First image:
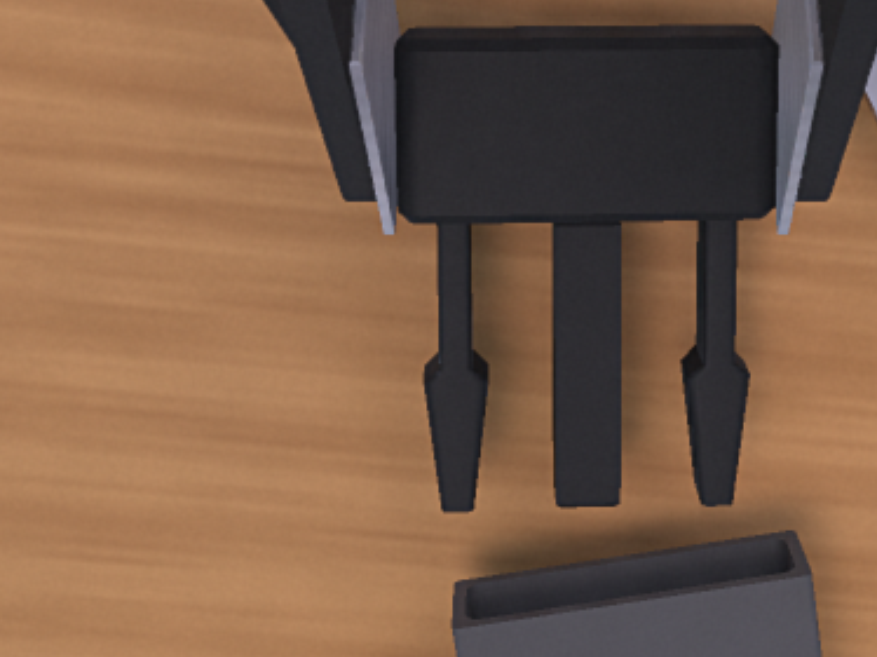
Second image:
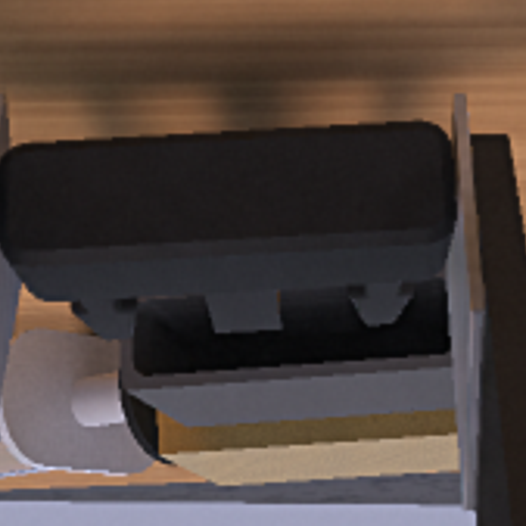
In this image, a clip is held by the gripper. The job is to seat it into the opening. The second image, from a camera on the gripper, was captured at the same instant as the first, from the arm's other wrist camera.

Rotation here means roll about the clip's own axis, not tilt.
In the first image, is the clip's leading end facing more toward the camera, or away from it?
Away

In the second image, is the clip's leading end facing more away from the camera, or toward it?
Away

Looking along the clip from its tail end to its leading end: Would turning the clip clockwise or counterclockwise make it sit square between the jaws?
Clockwise
